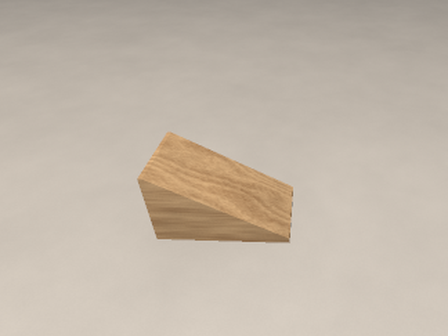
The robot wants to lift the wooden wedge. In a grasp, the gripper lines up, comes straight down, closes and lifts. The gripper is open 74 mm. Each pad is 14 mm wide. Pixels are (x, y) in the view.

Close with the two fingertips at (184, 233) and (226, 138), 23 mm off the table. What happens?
It's held firmly, and lifts cleanly.
